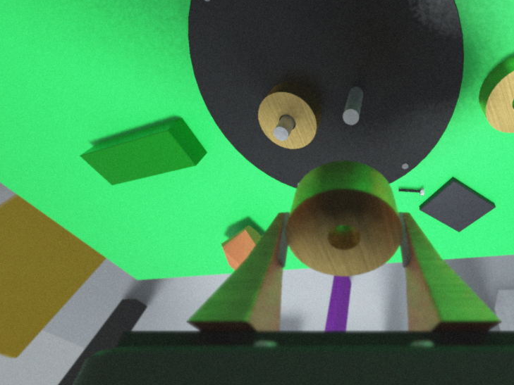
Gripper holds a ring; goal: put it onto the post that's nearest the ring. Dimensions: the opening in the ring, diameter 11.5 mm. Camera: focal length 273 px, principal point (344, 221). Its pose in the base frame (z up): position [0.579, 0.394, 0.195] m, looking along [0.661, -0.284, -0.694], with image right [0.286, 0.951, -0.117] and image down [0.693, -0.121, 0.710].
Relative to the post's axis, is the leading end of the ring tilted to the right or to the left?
left

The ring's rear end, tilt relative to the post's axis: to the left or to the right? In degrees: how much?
right, 5.4°

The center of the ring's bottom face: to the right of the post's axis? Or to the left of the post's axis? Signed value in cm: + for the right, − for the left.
+0.52

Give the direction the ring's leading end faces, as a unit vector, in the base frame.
[0.09, -0.15, -0.98]

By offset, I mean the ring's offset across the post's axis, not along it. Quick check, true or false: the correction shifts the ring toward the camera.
True

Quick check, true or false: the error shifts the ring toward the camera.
False

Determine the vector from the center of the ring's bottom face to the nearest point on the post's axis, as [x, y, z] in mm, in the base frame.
[-3.2, -4.2, 0.0]

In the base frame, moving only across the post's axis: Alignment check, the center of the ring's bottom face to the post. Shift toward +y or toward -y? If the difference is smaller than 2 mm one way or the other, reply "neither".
-y

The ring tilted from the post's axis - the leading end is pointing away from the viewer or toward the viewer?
away

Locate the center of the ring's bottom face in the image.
(344, 206)

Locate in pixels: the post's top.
(350, 117)

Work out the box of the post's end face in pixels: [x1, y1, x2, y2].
[342, 109, 358, 124]

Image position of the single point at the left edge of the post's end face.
(342, 115)

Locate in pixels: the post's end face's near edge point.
(352, 109)

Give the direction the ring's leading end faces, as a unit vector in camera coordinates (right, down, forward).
[0.00, -0.62, 0.78]

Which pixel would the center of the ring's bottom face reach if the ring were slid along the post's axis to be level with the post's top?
(359, 120)

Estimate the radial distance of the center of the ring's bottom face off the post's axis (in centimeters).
0.53 cm
